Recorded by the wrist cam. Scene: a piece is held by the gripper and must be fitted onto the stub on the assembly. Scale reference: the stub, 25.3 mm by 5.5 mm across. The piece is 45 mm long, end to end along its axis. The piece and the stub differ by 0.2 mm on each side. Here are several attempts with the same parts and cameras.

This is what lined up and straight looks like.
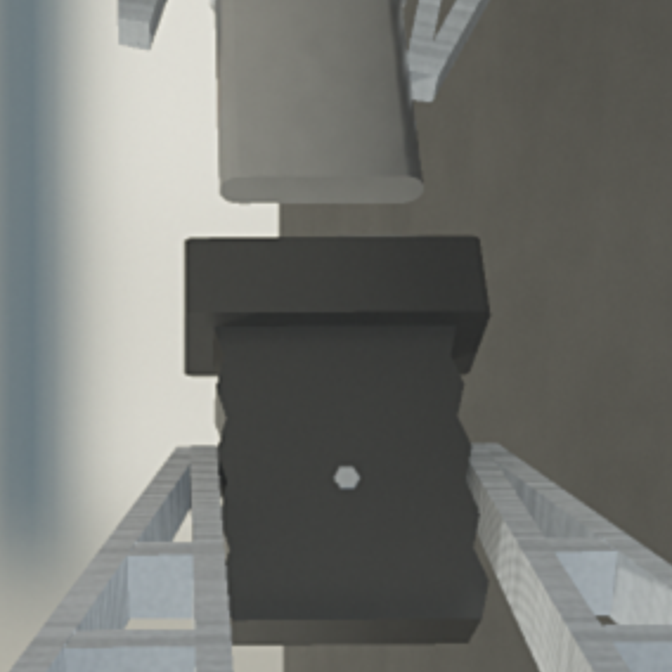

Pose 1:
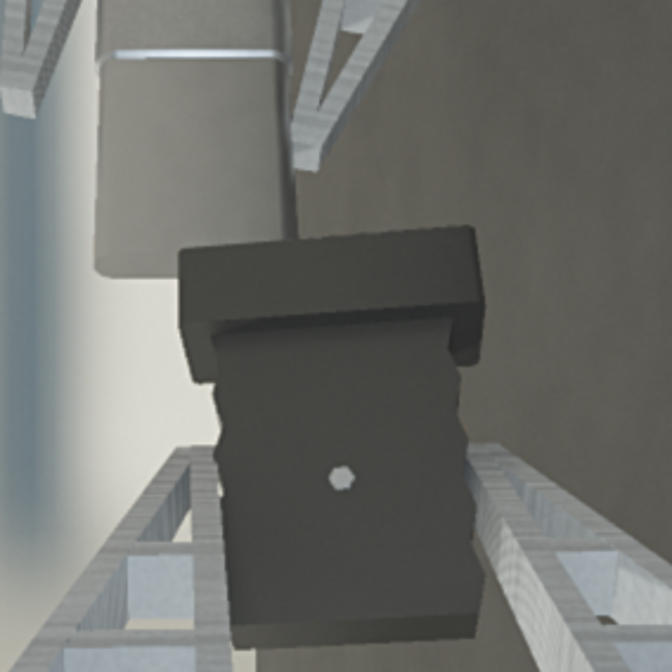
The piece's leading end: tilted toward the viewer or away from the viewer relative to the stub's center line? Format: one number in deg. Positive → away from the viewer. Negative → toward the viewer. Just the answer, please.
0

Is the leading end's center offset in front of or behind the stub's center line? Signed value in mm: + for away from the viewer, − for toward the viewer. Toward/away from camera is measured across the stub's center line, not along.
-2.2

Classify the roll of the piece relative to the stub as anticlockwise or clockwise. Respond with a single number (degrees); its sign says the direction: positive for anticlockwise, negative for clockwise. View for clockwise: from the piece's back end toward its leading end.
7
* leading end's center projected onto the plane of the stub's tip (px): (325, 249)
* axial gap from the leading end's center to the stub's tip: 2.9 mm

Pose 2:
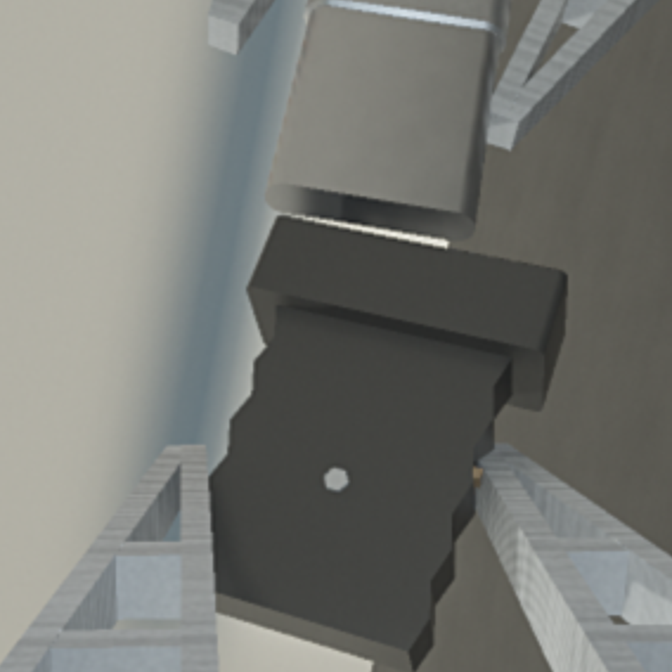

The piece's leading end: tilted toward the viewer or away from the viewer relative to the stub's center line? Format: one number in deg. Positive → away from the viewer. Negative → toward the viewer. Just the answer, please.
-8

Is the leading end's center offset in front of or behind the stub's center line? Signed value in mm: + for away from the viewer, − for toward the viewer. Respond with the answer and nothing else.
1.9

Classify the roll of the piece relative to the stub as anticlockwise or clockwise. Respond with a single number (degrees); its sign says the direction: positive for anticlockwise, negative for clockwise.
10
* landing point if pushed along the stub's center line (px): (427, 232)
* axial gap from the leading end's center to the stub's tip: 6.4 mm

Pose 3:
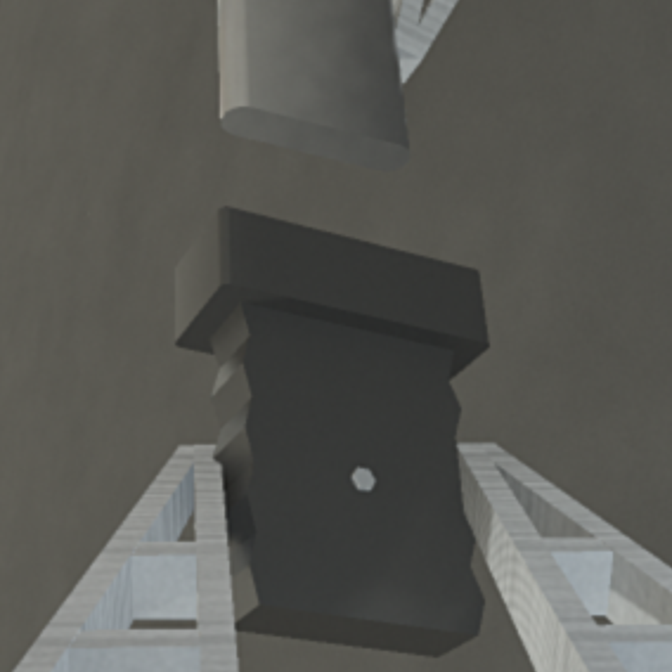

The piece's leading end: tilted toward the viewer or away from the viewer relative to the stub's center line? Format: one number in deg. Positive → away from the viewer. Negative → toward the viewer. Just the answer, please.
0

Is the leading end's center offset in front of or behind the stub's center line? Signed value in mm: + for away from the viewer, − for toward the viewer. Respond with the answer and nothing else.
2.8

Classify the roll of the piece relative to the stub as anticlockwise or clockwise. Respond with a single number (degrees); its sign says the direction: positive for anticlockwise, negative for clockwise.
-2
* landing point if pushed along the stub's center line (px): (319, 154)
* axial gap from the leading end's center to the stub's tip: 17.5 mm

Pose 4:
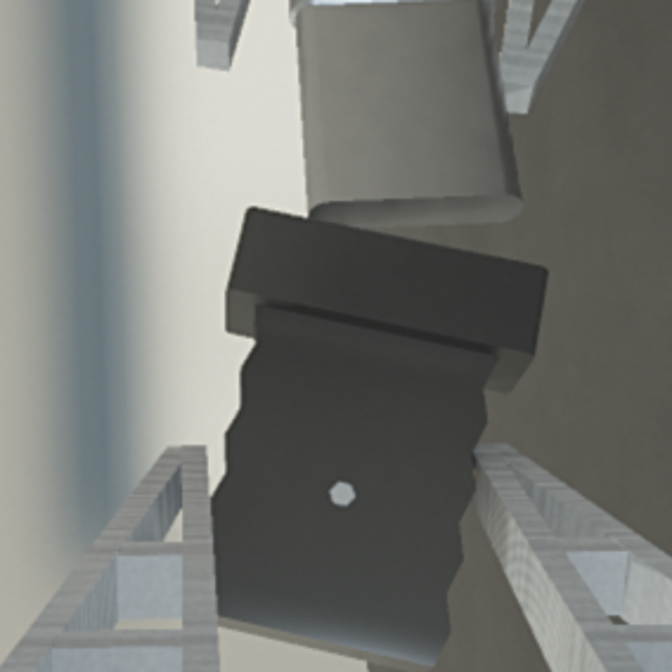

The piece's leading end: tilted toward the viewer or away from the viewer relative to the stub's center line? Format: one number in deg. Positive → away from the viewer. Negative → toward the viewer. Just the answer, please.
-9

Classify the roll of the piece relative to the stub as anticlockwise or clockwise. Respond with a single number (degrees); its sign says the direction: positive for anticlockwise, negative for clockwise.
-3
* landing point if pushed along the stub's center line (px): (384, 212)
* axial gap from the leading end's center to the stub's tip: 6.7 mm

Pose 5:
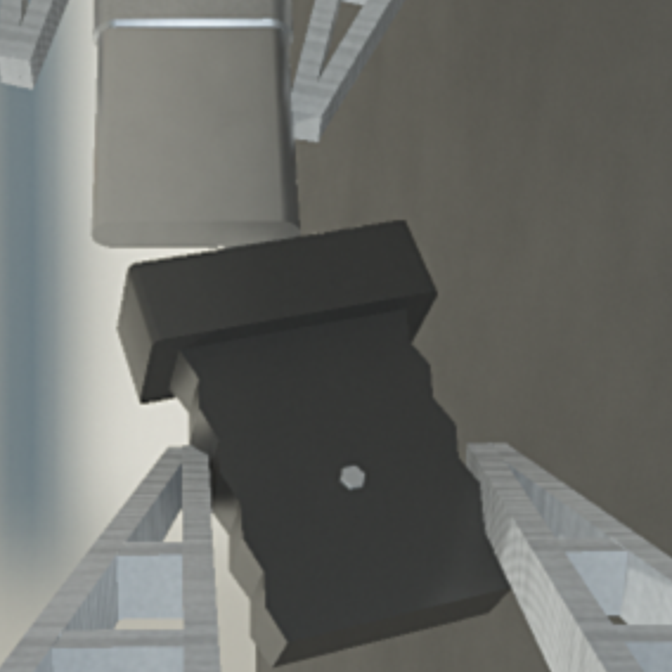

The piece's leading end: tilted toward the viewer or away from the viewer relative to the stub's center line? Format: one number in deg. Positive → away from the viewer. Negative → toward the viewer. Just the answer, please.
-2

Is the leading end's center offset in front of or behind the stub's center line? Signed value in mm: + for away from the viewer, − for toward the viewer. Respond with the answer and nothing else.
-0.4

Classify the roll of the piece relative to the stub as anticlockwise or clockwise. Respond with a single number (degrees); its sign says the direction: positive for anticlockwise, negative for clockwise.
-8
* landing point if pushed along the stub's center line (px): (258, 231)
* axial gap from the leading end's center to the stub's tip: 6.3 mm

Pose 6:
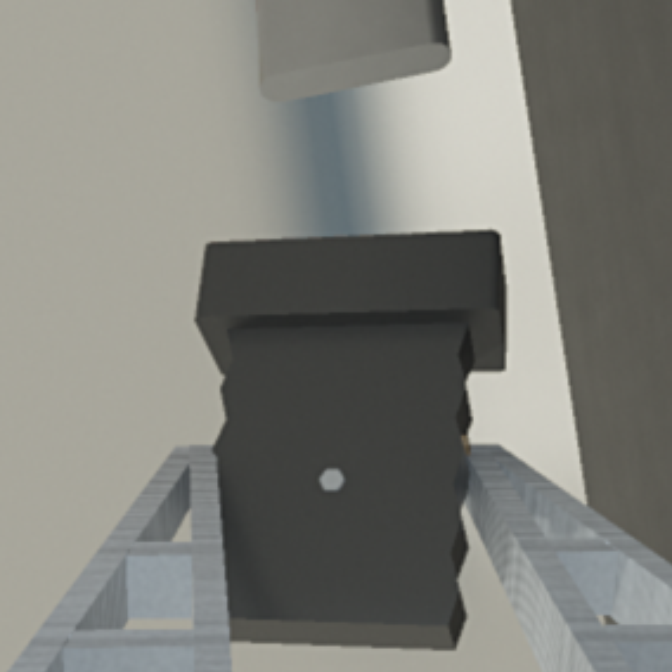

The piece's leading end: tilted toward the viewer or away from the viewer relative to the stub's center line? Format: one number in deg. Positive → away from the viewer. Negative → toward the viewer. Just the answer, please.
-1

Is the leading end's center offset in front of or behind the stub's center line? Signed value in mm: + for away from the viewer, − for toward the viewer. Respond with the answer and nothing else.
-1.0

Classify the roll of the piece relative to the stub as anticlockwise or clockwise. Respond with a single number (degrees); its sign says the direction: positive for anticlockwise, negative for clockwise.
-1
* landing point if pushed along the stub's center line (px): (340, 70)
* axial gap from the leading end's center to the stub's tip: 31.1 mm
